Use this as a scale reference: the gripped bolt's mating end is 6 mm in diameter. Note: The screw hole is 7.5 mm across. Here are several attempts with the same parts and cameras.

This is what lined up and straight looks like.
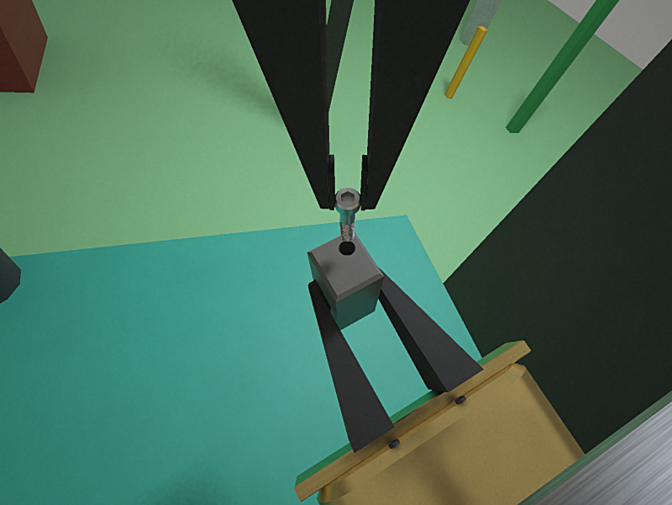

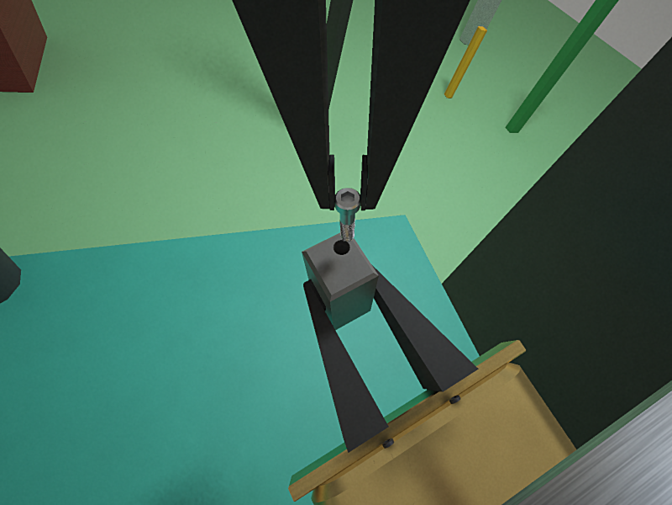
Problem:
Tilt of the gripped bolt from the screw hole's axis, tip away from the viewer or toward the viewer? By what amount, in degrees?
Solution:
0°
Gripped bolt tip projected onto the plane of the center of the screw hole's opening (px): (347, 247)
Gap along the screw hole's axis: 11 mm

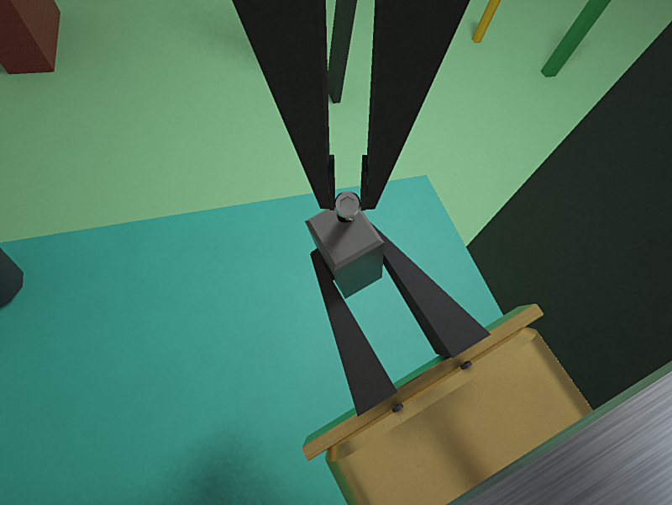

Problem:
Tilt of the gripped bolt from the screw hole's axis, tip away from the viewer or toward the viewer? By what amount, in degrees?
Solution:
Away, 19°
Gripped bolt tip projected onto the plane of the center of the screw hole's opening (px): (350, 215)
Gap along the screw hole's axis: 1 mm

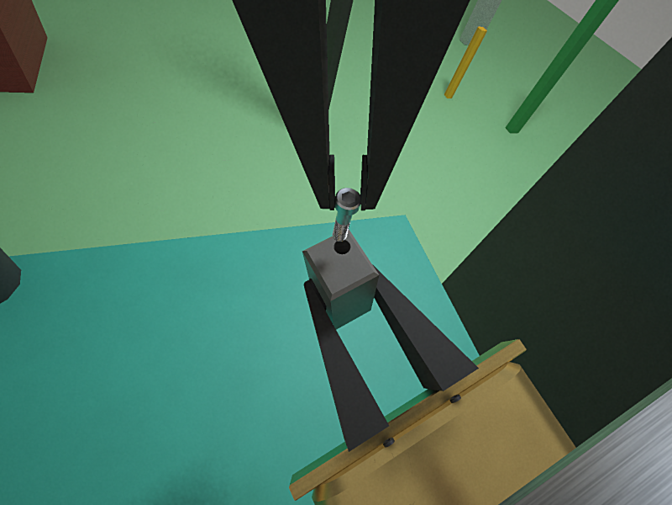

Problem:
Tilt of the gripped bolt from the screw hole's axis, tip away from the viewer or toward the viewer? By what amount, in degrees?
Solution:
0°
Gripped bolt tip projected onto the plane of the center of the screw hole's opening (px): (339, 247)
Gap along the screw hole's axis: 11 mm

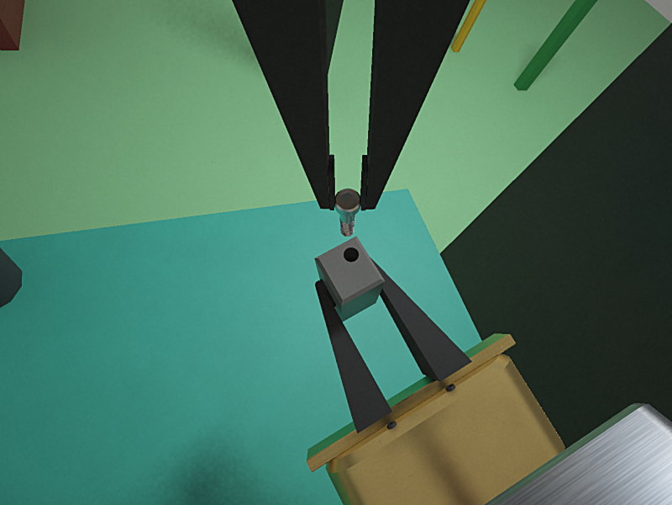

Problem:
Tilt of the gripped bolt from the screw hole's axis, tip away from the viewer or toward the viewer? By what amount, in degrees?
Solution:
0°
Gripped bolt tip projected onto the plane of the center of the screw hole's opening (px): (347, 250)
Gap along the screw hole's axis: 24 mm

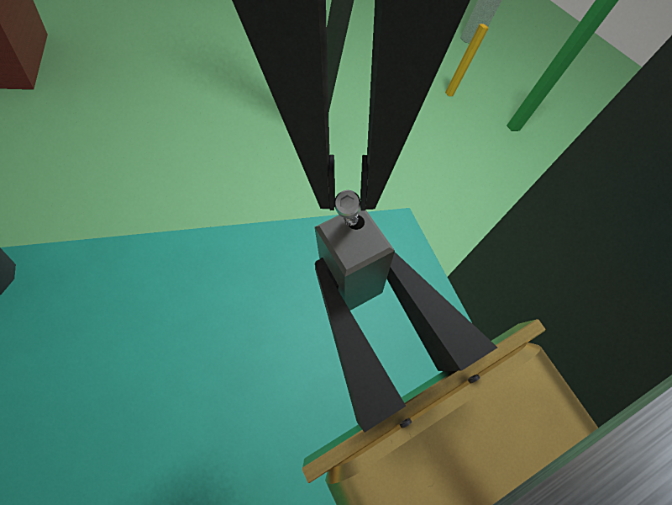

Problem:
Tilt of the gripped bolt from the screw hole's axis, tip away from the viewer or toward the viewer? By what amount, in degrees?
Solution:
Away, 20°
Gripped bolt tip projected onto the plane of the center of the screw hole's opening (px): (351, 222)
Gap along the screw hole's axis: 3 mm

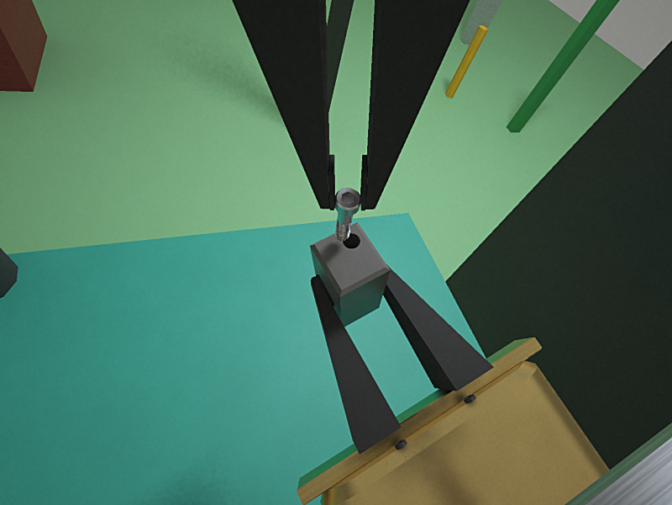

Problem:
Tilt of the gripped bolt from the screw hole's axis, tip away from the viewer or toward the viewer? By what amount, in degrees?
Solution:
Away, 1°
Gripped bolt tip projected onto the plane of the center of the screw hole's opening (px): (341, 240)
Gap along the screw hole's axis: 5 mm

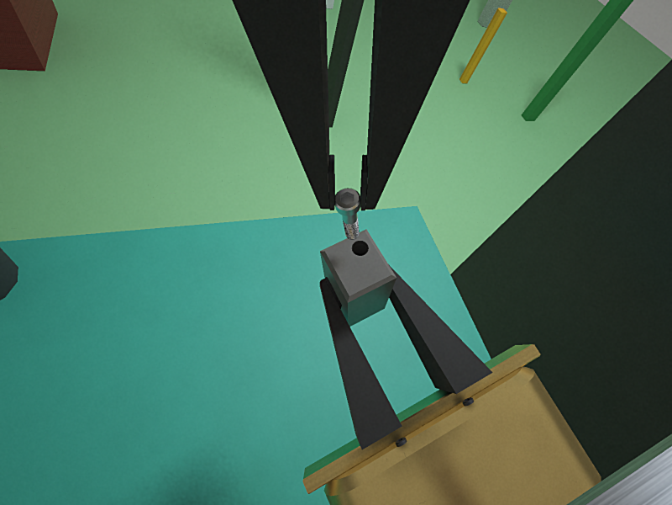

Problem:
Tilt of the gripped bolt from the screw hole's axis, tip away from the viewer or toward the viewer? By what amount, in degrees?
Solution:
0°
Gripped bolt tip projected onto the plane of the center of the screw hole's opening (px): (351, 245)
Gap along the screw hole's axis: 11 mm
